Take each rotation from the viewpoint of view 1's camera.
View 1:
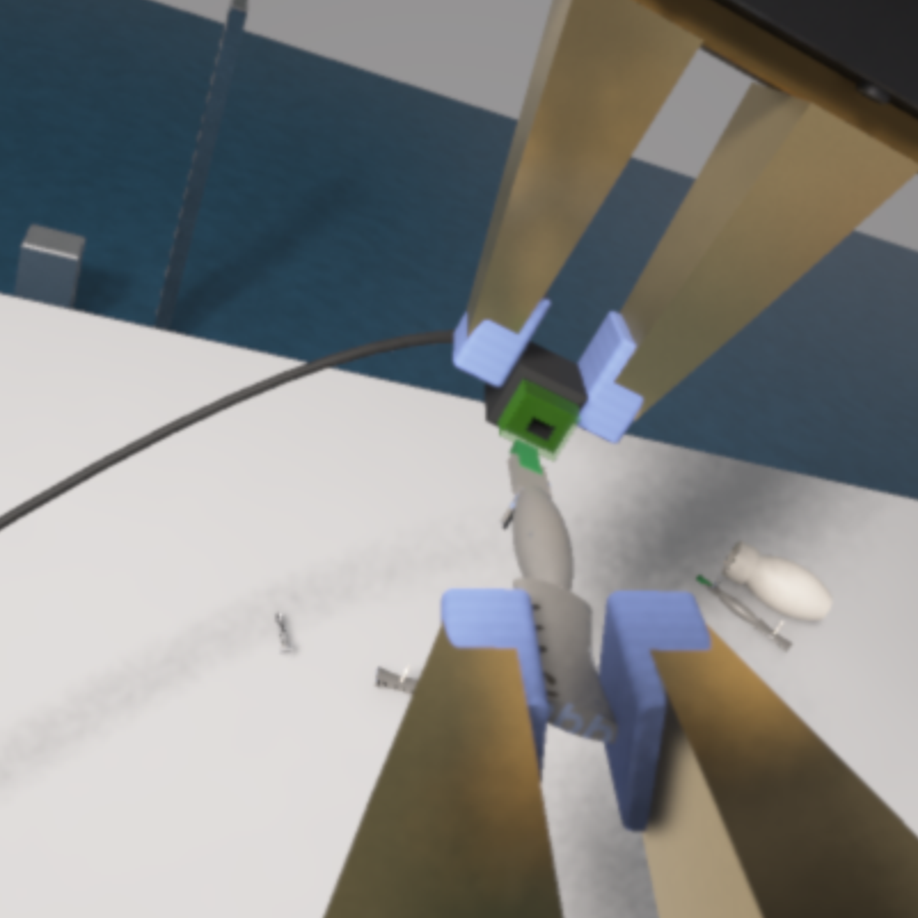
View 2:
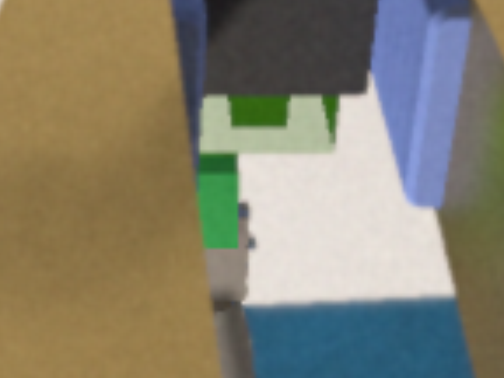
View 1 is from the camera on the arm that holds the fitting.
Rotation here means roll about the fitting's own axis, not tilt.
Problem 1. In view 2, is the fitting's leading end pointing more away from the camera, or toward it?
toward

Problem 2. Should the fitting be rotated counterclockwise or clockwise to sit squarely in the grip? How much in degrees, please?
counterclockwise, 25°

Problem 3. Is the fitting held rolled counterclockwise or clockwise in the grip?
clockwise

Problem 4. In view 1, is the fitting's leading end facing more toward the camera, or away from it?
away
